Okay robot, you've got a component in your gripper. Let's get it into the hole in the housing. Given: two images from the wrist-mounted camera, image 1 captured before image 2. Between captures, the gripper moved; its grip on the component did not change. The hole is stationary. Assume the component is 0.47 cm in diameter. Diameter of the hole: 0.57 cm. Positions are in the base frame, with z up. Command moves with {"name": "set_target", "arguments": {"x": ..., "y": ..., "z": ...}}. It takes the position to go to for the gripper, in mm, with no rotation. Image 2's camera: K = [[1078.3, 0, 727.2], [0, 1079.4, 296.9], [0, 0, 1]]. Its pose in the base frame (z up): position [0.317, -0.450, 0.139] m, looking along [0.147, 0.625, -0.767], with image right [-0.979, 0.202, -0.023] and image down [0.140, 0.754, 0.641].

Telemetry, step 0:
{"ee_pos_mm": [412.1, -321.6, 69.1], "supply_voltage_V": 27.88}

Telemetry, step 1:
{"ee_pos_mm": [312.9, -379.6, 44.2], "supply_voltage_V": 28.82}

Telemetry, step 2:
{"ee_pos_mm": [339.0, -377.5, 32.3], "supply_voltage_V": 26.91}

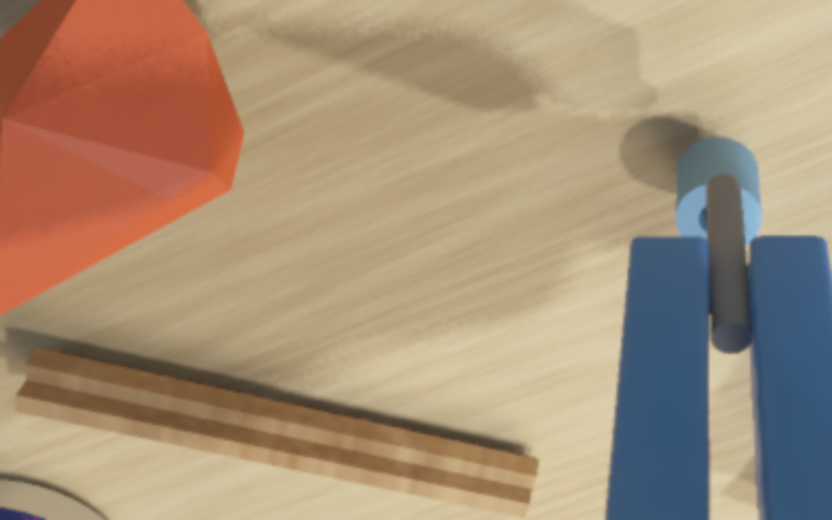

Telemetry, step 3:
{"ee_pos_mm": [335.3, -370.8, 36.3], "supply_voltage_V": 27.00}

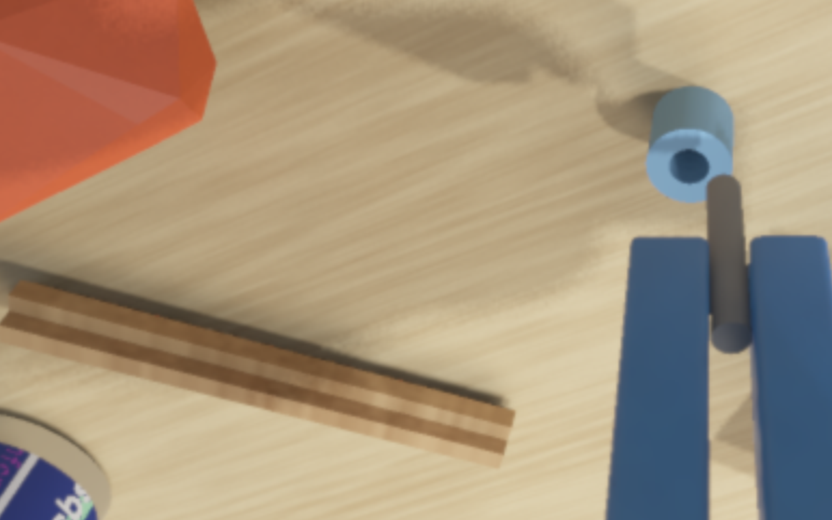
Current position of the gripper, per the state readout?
[335.3, -370.8, 36.3]
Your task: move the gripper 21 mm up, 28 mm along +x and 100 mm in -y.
{"name": "set_target", "arguments": {"x": 363.3, "y": -470.8, "z": 57.3}}
